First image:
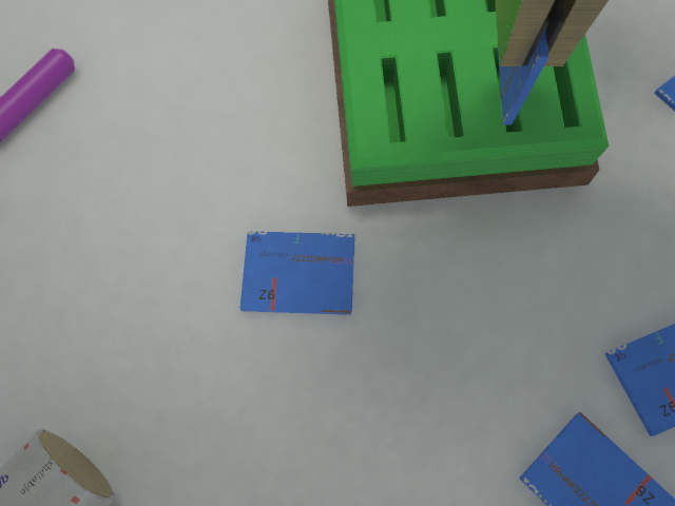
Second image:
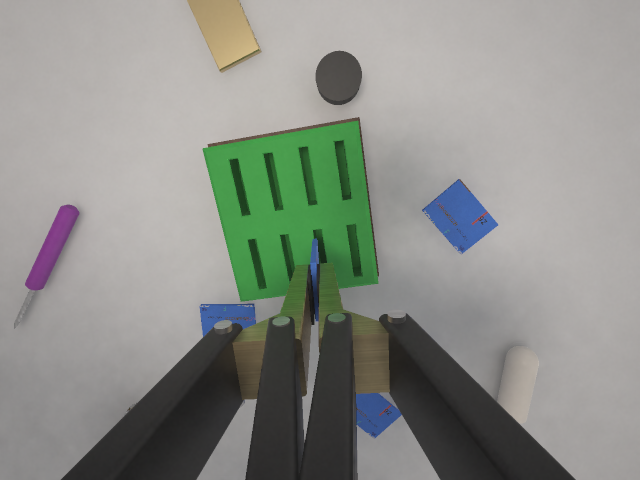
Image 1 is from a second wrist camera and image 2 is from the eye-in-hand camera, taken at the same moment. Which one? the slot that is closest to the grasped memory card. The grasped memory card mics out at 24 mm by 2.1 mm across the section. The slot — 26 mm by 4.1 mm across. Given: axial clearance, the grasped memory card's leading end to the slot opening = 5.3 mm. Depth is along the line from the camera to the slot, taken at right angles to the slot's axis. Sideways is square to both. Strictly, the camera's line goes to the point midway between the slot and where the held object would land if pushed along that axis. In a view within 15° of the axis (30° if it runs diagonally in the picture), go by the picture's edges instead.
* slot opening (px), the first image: (507, 88)
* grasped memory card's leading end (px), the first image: (504, 84)
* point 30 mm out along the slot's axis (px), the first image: (535, 23)
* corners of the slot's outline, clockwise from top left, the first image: (493, 47), (507, 46), (522, 130), (507, 131)
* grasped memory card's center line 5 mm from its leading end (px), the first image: (508, 74)
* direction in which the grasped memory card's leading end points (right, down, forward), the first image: [0.00, 0.27, 0.96]
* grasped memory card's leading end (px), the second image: (316, 263)
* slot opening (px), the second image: (321, 255)
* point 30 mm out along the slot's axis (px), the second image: (319, 281)
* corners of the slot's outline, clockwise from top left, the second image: (312, 230), (321, 229), (329, 280), (321, 281)
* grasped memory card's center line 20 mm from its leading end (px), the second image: (316, 280)
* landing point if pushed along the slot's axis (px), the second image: (317, 259)
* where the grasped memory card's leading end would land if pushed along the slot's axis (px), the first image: (499, 93)

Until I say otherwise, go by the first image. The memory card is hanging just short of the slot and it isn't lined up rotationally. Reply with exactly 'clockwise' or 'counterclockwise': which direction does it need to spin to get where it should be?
counterclockwise

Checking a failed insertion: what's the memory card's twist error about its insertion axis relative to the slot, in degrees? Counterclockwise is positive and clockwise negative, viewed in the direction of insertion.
-5°

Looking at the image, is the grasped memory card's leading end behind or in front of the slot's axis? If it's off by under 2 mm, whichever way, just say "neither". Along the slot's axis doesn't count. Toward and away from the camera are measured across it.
in front

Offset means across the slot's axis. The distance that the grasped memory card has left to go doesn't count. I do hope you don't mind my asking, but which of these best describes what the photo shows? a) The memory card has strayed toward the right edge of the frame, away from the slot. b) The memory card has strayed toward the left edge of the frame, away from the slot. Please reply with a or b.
b

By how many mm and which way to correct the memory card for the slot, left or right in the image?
1.2 mm right
